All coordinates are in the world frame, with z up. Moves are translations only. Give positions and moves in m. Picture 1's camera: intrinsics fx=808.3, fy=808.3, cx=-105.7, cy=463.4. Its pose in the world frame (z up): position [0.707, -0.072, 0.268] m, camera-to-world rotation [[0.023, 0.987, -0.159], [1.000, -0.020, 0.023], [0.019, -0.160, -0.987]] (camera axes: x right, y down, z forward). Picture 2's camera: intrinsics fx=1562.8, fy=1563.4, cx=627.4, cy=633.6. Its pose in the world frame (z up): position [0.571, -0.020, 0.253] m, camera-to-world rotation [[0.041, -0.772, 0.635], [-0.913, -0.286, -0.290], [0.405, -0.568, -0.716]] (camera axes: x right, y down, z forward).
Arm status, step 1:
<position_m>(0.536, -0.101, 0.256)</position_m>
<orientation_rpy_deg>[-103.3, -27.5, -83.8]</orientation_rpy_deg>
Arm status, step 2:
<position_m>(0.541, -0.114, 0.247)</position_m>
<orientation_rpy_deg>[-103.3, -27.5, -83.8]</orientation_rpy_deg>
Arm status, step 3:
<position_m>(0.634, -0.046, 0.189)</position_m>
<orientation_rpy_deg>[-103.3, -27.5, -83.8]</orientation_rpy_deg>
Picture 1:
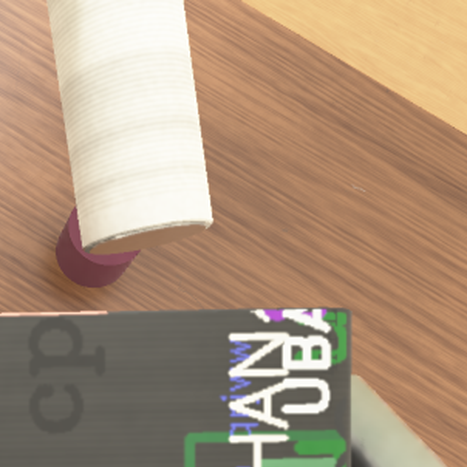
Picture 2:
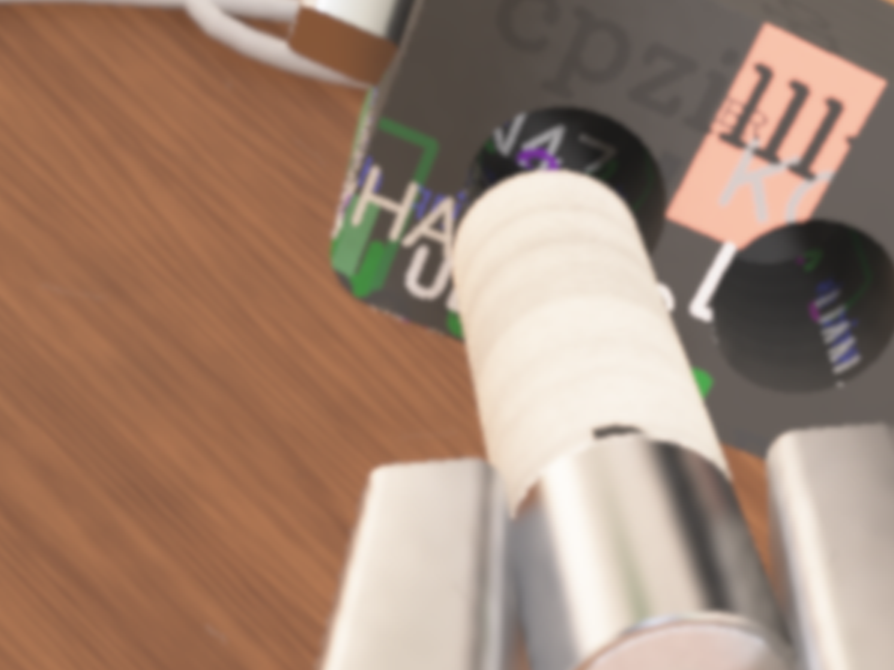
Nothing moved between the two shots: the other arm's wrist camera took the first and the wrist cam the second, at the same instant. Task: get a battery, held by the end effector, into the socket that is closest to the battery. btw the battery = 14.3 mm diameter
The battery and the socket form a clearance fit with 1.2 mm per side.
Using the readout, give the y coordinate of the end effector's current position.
-0.046
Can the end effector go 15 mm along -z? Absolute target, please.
(0.634, -0.046, 0.174)
